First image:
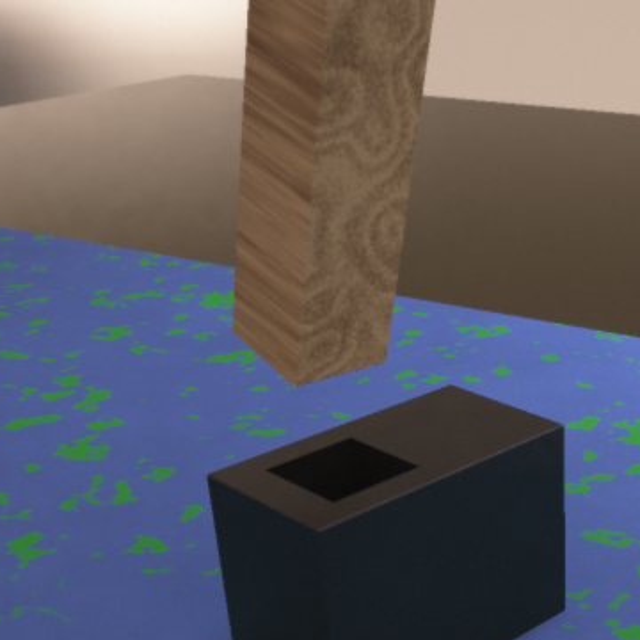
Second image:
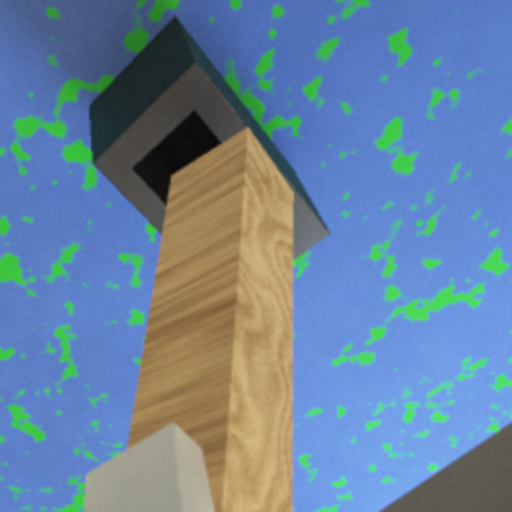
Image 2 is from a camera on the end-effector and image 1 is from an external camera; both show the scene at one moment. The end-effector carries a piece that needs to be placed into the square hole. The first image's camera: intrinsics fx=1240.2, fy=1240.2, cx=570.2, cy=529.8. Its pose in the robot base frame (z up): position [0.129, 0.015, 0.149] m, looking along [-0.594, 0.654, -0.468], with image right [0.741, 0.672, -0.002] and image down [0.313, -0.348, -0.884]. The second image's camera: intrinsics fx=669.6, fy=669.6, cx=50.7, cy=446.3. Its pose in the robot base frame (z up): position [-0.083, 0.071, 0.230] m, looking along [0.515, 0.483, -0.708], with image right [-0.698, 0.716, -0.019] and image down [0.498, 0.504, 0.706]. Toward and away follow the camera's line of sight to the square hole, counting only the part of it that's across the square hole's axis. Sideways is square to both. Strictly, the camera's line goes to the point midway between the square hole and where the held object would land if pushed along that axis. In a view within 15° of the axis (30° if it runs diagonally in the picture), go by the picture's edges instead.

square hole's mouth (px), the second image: x=186, y=168
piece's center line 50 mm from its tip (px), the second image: x=219, y=331
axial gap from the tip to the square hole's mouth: 21.8 mm
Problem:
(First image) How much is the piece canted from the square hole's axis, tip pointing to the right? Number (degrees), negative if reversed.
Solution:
-10
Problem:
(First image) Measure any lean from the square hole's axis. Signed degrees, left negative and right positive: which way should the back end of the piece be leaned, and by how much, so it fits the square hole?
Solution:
-10°
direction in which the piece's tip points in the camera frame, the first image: [-0.21, 0.77, 0.60]
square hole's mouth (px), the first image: x=342, y=468
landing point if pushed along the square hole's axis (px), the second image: x=218, y=148
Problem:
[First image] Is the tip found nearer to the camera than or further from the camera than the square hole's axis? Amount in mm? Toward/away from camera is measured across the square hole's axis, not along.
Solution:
further, 8.4 mm
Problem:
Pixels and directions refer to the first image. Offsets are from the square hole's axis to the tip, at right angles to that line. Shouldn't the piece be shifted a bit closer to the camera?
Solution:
Yes
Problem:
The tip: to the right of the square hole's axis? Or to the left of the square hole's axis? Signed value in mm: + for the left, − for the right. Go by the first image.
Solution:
4.0
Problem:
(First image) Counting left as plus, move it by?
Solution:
-4.0 mm
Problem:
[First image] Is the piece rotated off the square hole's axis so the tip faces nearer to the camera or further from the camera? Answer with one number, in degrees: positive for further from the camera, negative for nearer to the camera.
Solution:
12
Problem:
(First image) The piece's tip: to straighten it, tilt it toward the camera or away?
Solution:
Toward, by 12°.
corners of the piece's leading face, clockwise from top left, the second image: x=174, y=175, x=247, y=128, x=290, y=191, x=218, y=229
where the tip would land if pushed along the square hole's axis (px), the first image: x=320, y=452
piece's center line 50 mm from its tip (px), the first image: x=333, y=93
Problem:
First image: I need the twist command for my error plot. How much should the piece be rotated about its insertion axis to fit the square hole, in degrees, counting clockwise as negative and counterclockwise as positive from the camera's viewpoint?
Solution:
3°
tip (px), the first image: x=309, y=349
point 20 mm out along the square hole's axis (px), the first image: x=333, y=371
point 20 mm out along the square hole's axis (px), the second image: x=196, y=200
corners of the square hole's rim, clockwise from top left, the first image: x=264, y=470, x=350, y=437, x=419, y=466, x=333, y=502
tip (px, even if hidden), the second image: x=232, y=183
